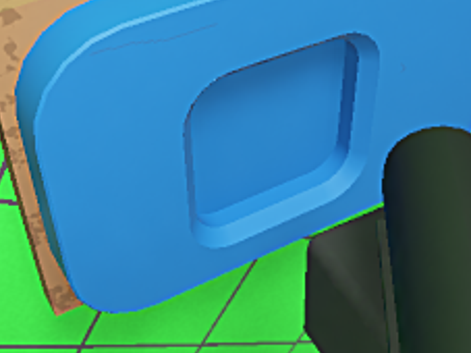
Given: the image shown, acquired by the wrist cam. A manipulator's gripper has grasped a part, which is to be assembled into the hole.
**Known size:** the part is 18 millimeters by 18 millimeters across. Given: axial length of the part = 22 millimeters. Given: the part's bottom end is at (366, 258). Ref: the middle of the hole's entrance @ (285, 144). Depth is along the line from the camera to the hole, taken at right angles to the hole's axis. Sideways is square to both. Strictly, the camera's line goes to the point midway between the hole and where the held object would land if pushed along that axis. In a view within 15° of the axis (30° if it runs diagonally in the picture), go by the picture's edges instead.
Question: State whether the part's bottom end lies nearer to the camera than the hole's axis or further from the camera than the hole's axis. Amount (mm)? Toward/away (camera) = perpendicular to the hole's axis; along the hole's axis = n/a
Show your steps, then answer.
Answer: Leading end at (366, 258), hole at (285, 144)
Gap along the axis ≈ 15.6 mm
Pushed straight in, it lands at (294, 181)
Its miss has a component of 32.6 px further from the camera
Scale that way ≈ 4.85 px/mm
Offset = 32.6 / 4.85 = 6.7 mm
Answer: 6.7 mm further

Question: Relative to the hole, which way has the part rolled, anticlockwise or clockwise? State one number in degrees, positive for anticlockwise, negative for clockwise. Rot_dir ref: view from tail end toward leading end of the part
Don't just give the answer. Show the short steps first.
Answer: Across its leading end, its midline runs from (307, 284) to (421, 233)
Matched to the hole, that would run from (307, 283) to (421, 234)
So it's rolled about 2° anticlockwise
Answer: 2

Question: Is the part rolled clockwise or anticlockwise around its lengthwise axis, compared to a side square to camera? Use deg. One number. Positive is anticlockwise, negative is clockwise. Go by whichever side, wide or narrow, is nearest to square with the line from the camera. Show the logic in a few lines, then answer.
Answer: Across its leading end, its midline runs from (307, 284) to (421, 233)
Square to the camera, that would run from (313, 301) to (419, 214)
So it's rolled about 28° clockwise
Answer: -28

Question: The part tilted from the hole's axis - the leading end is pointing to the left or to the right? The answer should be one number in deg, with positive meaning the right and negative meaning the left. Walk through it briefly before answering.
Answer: Leading end at (366, 258)
10 mm back along its center line: (414, 317)
If it were straight, that would be at (418, 314)
The difference has a component of 4.8 px to the left
At about 8.84 px/mm, that's 4.8 / 8.84 = 0.5 mm
Its tail end leans asin(0.5 / 10) = 3° that way, so its leading end points to the right
Answer: 3
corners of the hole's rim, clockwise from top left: (196, 98), (371, 38), (354, 181), (205, 246)
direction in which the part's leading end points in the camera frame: [-0.49, -0.66, 0.58]
